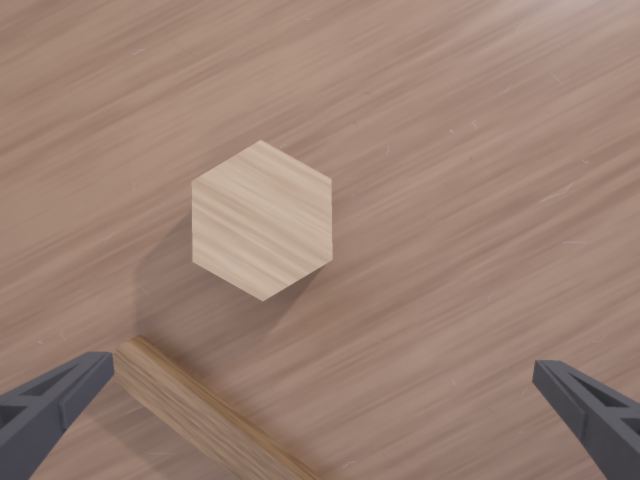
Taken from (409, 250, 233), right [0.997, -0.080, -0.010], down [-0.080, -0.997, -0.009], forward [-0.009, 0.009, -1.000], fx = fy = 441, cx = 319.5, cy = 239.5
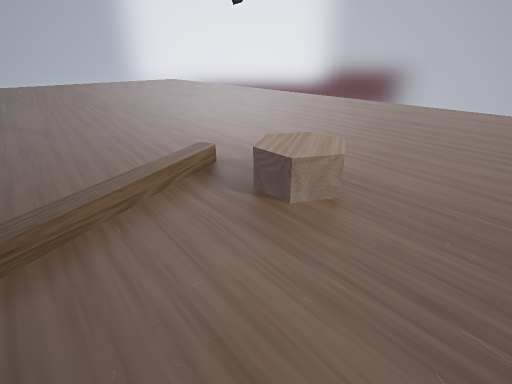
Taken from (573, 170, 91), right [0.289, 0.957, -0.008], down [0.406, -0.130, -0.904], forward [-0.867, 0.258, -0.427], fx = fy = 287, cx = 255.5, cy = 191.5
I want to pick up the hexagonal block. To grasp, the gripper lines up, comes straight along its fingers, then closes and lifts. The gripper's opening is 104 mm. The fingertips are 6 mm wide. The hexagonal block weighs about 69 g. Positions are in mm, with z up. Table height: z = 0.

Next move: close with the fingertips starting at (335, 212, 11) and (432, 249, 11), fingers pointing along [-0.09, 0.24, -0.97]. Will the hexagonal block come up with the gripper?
No.
